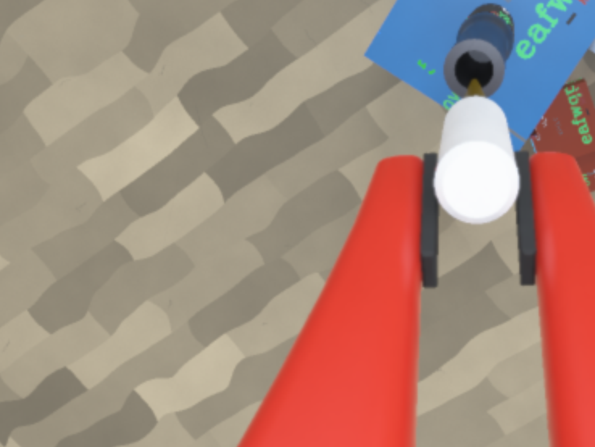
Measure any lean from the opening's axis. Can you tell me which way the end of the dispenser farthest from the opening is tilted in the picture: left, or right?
Right

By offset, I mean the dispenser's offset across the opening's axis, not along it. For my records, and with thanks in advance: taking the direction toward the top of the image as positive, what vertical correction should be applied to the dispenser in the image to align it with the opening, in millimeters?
+2.4 mm

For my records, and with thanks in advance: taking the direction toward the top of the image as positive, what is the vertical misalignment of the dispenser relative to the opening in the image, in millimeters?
-2.4 mm
